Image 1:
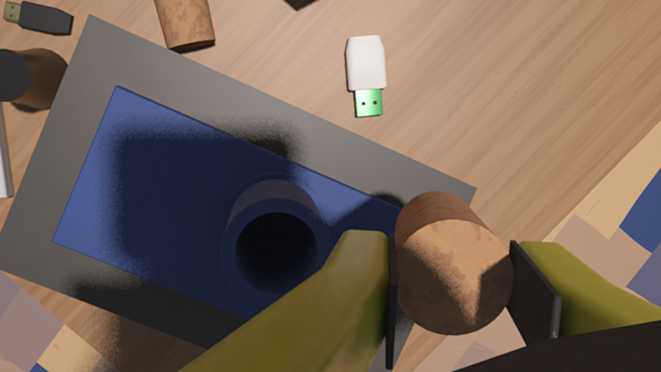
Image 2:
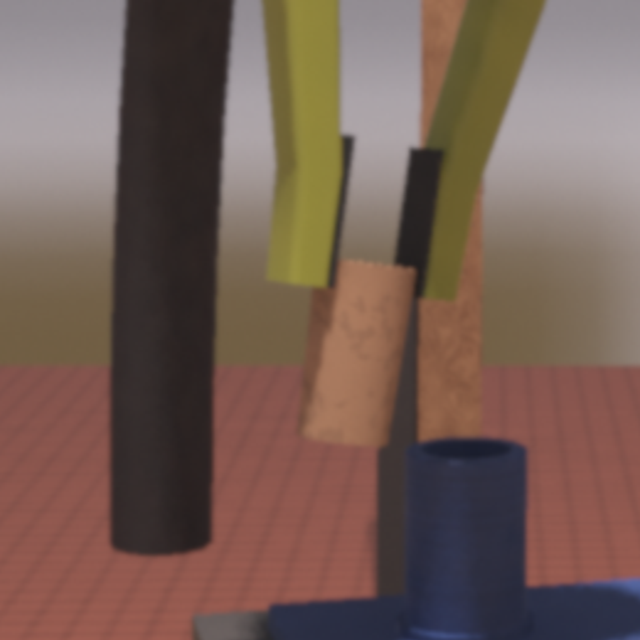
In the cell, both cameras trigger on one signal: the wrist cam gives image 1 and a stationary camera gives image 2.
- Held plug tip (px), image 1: (436, 230)
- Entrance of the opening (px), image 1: (277, 253)
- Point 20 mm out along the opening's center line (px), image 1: (278, 272)
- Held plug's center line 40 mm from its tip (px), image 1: (451, 276)
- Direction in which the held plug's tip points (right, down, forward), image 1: [0.08, -0.16, 0.98]
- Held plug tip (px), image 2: (341, 439)
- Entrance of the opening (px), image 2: (466, 448)
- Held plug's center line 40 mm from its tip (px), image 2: (365, 269)
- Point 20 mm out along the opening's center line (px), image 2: (467, 368)
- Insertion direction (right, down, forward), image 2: [-0.01, 1.00, 0.07]
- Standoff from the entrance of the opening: 0.89 cm
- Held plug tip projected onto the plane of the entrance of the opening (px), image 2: (341, 477)
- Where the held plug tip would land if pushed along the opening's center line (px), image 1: (427, 224)

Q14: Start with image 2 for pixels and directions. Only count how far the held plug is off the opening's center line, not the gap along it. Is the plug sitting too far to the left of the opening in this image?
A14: Yes

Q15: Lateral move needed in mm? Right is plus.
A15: 29.8 mm

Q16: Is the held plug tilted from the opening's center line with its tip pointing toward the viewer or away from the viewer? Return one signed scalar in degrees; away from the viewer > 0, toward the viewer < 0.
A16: -7

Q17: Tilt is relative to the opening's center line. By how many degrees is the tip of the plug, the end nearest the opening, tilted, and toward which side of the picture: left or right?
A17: 7° to the left

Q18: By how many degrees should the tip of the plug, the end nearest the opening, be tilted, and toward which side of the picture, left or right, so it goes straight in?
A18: 7° to the right

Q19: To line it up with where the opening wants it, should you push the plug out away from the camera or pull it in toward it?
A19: Push out
